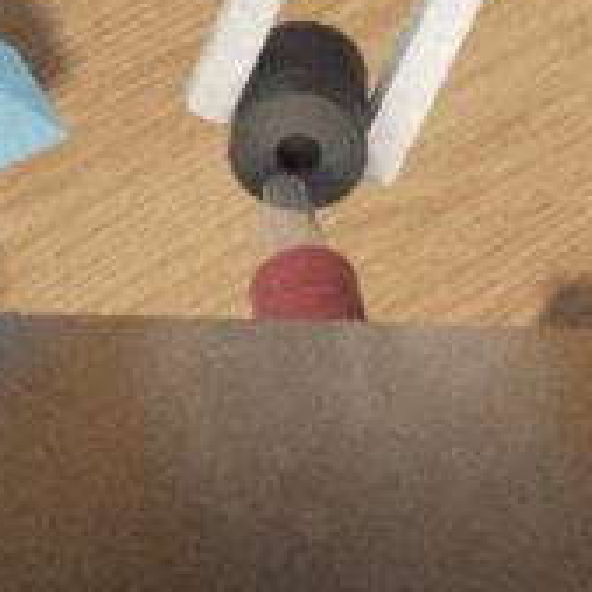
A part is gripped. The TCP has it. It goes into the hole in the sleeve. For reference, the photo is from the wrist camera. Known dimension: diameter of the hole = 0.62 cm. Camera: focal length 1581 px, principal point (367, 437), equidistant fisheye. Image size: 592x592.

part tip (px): (283, 188)
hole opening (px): (298, 154)
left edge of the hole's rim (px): (276, 153)
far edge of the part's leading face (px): (282, 205)
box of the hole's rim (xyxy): [276, 135, 320, 173]
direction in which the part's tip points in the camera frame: [-0.16, -0.71, 0.69]
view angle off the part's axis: 37°
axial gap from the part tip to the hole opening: 2.2 mm
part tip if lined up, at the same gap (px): (297, 162)
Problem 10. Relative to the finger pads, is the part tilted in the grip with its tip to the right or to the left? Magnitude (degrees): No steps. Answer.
left, 9°
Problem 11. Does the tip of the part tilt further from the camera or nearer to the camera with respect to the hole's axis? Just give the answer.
nearer
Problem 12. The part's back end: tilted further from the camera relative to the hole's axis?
yes
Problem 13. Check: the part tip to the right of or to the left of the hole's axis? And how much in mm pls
left, 1.7 mm
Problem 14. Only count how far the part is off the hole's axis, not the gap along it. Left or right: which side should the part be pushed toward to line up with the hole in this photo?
right
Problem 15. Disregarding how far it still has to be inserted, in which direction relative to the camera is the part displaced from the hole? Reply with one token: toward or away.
away
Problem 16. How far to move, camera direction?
4.4 mm toward the camera.
